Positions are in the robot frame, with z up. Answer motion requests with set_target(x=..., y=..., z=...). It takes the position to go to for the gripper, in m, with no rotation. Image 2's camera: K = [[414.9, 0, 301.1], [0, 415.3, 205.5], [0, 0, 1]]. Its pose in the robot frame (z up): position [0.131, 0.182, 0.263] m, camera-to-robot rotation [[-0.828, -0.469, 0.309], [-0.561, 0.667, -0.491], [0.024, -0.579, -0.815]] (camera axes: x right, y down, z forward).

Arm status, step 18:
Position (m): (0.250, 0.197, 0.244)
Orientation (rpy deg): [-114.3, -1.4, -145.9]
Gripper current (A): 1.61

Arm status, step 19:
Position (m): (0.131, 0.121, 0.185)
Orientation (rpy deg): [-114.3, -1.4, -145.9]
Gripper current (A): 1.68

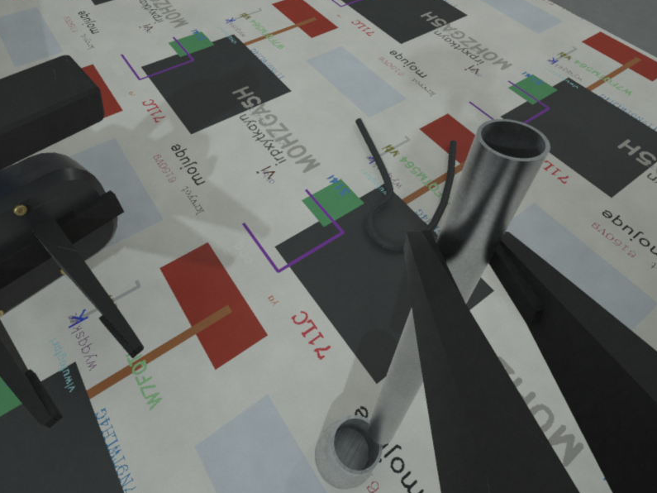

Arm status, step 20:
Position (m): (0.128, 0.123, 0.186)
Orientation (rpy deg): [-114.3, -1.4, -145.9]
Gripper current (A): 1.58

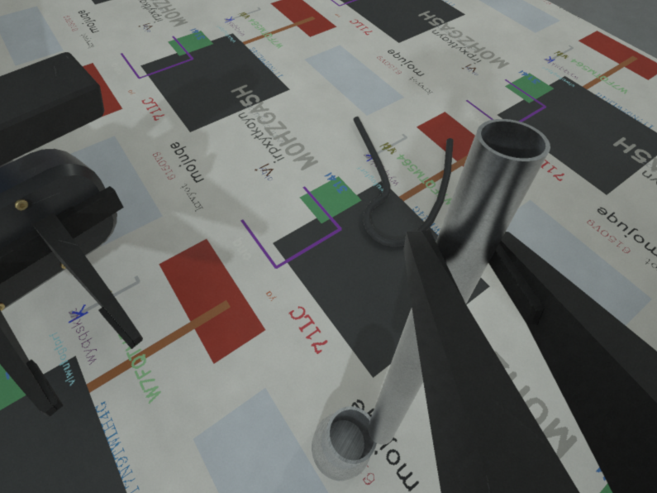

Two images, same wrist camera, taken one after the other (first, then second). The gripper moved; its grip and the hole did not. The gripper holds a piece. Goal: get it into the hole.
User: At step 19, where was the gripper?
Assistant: (0.131, 0.121, 0.185)
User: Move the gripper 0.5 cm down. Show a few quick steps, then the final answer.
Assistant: Now at (0.128, 0.123, 0.186)
Move by (0.000, 0.000, -0.005)
x: 0.128 + 0.000 = 0.128
y: 0.123 + 0.000 = 0.123
z: 0.186 - 0.005 = 0.181
=> set_target(x=0.128, y=0.123, z=0.181)
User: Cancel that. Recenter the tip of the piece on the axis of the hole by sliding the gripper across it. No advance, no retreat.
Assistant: set_target(x=0.137, y=0.129, z=0.186)
